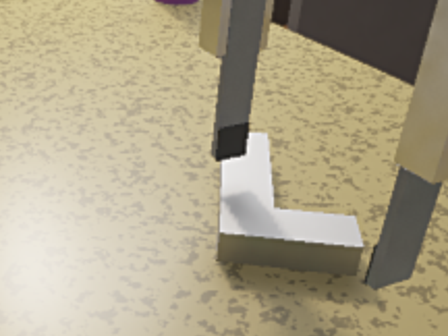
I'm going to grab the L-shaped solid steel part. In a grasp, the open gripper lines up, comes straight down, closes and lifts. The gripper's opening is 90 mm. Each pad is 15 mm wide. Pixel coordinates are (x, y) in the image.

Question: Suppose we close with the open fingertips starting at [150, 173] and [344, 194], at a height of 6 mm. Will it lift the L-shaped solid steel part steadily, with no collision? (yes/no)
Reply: yes
